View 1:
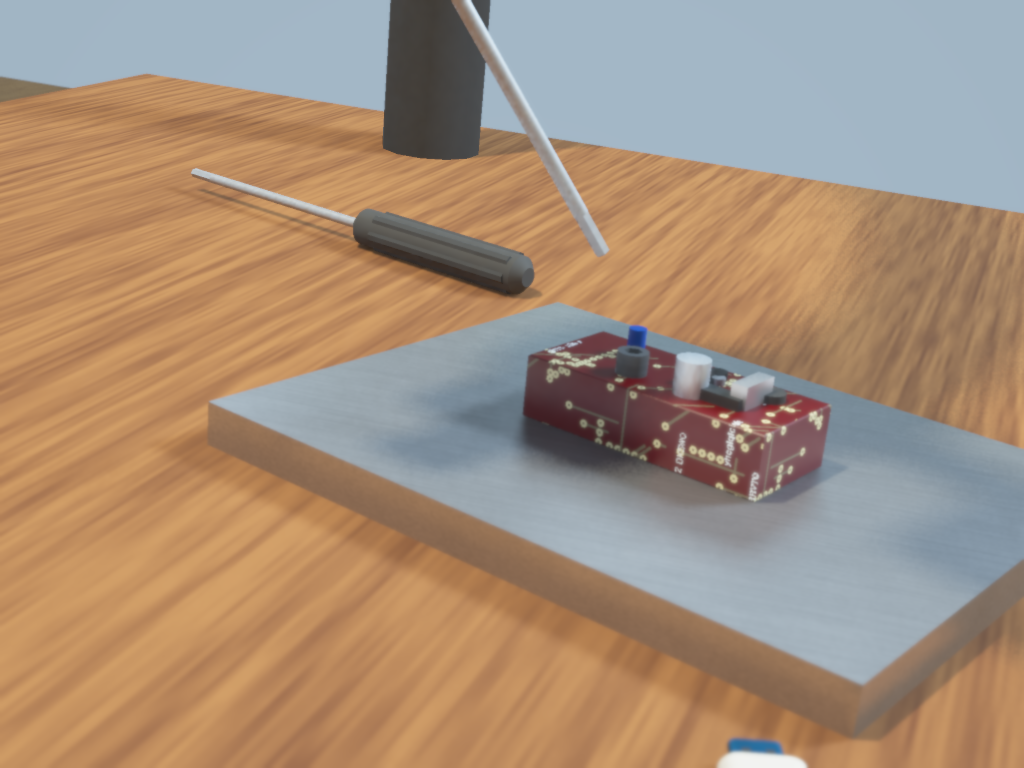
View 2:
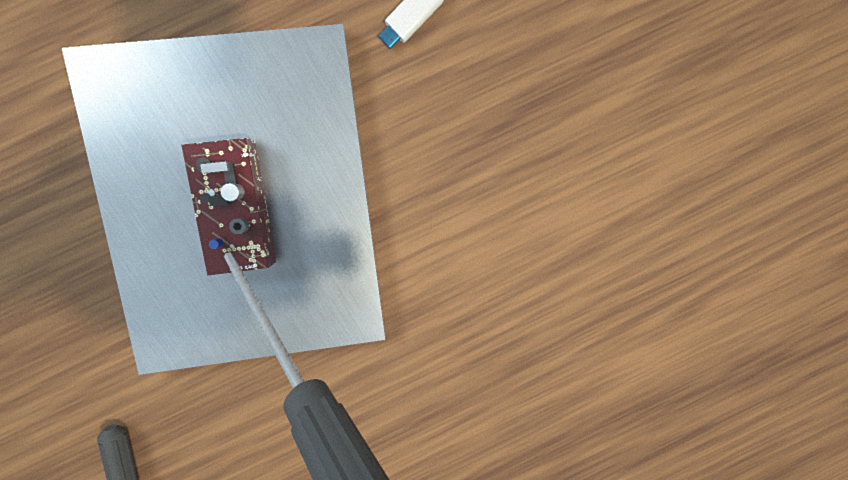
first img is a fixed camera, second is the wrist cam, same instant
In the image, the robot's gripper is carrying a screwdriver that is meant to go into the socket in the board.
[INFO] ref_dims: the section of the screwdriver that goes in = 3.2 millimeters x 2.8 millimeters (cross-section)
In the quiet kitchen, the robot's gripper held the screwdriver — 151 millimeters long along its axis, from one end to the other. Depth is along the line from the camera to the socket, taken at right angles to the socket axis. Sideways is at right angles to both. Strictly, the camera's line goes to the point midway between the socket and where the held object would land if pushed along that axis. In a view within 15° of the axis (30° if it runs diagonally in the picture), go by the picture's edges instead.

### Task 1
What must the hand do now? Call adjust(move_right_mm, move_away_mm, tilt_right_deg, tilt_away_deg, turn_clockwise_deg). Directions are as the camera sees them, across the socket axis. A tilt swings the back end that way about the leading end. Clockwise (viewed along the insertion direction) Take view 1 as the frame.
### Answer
adjust(8.7, -4.2, 32, 13, -6)

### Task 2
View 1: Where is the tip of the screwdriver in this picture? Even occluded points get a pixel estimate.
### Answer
(602, 253)

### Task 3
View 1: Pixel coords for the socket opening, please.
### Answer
(633, 351)

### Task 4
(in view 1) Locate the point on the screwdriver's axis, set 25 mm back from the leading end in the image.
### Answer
(546, 153)

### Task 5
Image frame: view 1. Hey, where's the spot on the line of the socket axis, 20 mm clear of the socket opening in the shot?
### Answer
(644, 258)

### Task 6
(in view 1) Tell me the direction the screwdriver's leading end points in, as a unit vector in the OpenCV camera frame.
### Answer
[0.48, 0.77, 0.43]

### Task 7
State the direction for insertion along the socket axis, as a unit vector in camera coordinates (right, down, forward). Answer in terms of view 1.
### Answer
[-0.09, 0.94, 0.34]

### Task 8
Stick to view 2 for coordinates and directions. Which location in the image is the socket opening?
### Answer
(237, 226)

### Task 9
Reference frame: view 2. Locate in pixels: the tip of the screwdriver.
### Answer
(228, 255)

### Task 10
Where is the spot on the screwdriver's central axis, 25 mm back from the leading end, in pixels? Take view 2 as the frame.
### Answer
(244, 286)

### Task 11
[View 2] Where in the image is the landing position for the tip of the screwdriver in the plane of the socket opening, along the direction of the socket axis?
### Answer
(244, 247)

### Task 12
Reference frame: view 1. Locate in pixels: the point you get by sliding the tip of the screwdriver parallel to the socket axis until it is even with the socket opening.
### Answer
(593, 340)

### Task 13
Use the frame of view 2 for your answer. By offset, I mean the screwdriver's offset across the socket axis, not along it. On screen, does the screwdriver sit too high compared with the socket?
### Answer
No

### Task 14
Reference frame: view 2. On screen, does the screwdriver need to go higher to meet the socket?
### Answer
Yes

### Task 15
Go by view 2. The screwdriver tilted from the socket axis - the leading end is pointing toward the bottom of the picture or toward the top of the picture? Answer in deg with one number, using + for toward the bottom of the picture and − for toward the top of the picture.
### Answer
-27

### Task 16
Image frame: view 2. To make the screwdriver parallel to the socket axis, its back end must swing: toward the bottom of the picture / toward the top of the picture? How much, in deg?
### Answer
27° up
